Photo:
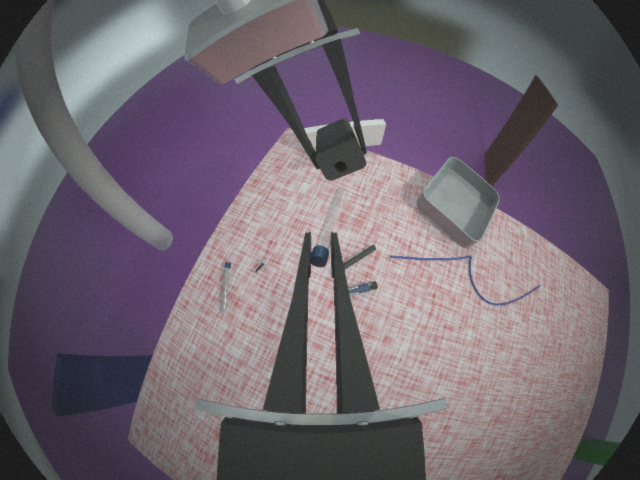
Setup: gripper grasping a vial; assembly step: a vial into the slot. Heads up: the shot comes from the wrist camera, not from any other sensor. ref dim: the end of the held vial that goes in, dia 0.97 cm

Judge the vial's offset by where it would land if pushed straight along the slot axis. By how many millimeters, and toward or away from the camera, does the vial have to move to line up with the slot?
12.9 mm toward the camera.
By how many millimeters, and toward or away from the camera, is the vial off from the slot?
12.9 mm away from the camera.
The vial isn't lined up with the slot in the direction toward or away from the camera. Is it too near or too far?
Too far
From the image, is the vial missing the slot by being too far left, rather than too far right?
Yes
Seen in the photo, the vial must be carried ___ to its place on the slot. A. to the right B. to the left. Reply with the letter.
A
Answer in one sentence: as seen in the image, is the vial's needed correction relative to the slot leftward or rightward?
Its needed correction is rightward.
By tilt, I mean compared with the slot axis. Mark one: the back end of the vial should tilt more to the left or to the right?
right
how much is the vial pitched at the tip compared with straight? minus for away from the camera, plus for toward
-2°
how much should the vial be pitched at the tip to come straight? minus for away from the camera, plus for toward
+2°
